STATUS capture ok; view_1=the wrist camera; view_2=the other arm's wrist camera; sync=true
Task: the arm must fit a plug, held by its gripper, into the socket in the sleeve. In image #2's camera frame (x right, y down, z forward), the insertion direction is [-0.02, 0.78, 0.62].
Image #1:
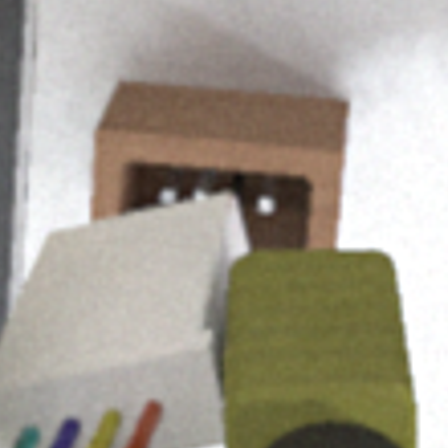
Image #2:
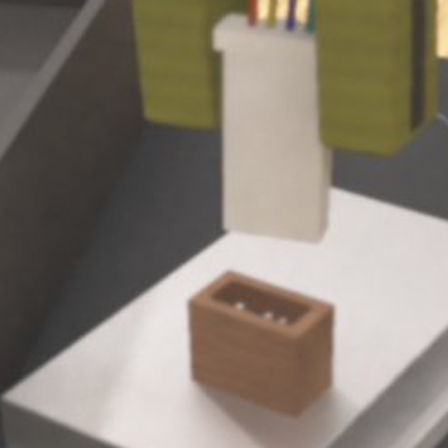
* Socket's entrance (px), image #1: [214, 209]
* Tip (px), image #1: [148, 247]
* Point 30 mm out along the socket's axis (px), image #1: [158, 408]
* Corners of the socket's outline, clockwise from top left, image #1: [120, 159], [313, 176], [307, 258], [115, 241]
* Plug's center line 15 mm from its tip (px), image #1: [112, 358]
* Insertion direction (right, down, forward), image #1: [0.05, -0.15, 0.99]
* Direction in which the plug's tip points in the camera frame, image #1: [0.05, -0.19, 0.98]
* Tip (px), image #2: [276, 229]
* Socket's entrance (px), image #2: [261, 302]
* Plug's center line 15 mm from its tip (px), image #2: [278, 98]
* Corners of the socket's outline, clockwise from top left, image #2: [207, 297], [231, 279], [315, 306], [291, 326]
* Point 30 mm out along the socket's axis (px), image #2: [259, 50]
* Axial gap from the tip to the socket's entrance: 1.07 cm
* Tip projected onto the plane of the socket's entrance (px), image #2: [276, 313]
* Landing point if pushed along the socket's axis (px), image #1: [169, 187]
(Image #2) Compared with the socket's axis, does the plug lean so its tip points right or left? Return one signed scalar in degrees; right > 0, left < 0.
-1
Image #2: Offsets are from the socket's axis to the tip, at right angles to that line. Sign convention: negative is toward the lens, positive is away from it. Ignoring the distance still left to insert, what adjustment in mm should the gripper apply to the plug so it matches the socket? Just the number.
2.4
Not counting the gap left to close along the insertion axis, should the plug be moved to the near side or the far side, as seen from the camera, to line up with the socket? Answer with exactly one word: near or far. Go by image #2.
far
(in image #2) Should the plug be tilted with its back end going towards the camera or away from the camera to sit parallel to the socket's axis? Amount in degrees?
2° towards
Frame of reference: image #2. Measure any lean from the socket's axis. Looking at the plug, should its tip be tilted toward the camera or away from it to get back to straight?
away
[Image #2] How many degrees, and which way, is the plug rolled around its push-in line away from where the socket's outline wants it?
18° counterclockwise.
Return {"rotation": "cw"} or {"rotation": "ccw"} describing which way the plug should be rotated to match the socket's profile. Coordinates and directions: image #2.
{"rotation": "cw"}
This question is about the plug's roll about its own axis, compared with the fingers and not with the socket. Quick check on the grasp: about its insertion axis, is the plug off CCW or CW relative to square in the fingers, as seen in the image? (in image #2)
CCW
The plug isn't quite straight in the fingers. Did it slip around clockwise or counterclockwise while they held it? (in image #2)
It slipped around counterclockwise, 12 degrees.
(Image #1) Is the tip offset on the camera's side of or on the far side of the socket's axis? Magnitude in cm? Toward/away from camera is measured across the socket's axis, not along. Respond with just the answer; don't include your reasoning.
0.04 cm to the camera's side
